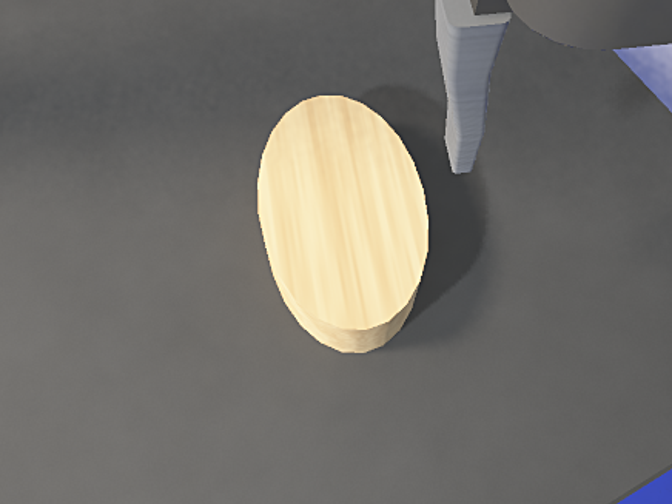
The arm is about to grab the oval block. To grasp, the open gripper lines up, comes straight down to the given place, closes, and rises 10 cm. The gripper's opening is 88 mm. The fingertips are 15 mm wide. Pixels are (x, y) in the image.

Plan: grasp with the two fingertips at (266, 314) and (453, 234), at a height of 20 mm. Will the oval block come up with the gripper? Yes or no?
Yes
